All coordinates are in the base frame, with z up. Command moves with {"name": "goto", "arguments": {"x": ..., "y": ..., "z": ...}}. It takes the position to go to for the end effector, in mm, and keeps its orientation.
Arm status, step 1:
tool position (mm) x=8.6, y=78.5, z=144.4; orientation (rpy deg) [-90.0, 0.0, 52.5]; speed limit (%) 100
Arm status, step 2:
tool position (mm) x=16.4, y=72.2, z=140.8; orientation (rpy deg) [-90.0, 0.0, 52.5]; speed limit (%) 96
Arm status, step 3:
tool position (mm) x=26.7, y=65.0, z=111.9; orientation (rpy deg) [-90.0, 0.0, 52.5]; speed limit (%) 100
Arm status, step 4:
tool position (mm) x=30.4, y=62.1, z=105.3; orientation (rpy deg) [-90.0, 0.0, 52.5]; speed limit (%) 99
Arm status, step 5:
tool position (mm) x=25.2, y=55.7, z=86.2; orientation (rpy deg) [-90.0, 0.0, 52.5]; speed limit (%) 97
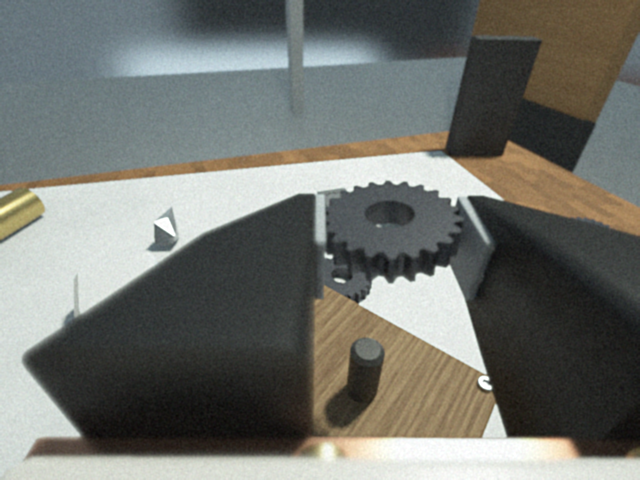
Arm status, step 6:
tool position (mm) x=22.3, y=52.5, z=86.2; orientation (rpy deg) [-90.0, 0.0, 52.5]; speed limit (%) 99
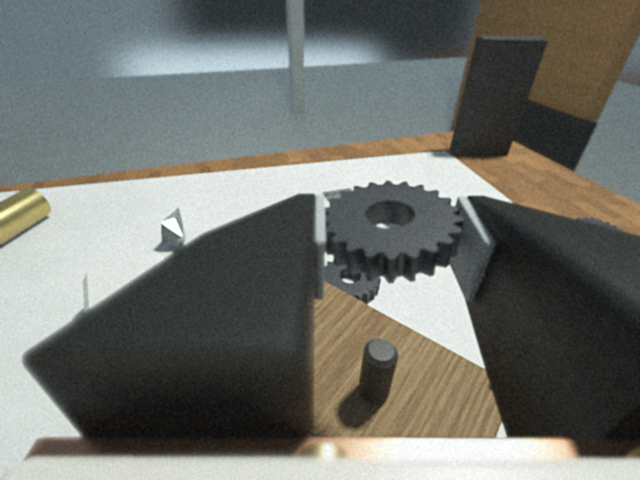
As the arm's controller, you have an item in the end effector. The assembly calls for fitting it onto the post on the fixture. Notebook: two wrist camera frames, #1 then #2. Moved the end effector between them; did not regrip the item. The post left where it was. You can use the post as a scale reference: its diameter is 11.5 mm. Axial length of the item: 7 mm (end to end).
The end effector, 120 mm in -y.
{"name": "goto", "arguments": {"x": 22.3, "y": -67.5, "z": 86.2}}
